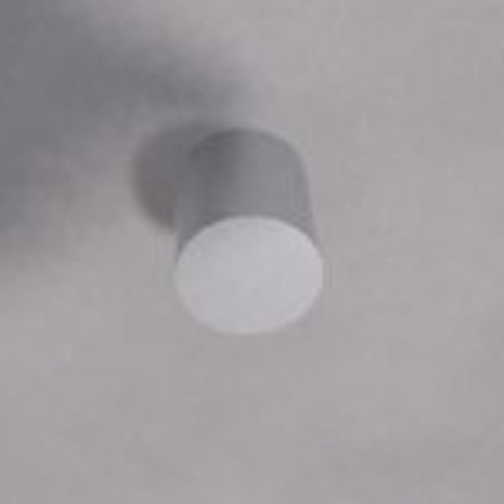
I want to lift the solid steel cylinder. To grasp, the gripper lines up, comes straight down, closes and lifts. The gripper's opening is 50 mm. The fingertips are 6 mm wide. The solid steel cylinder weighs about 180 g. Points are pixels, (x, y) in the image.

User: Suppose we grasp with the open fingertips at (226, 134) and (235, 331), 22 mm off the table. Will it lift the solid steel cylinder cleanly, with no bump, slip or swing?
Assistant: Yes
